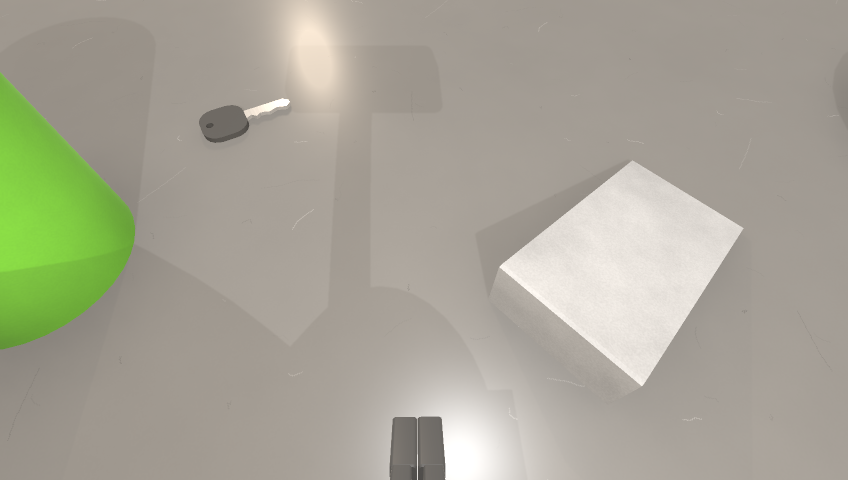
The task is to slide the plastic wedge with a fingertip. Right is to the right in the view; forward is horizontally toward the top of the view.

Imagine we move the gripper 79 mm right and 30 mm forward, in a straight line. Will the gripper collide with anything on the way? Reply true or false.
true

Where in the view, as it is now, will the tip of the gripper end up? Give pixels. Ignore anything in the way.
[632, 339]

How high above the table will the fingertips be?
15 mm

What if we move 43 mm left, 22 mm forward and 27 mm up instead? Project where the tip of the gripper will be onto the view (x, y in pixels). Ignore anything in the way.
[275, 332]

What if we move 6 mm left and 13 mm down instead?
[399, 432]

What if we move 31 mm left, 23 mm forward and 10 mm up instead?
[326, 346]

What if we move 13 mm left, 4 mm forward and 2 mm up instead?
[377, 411]
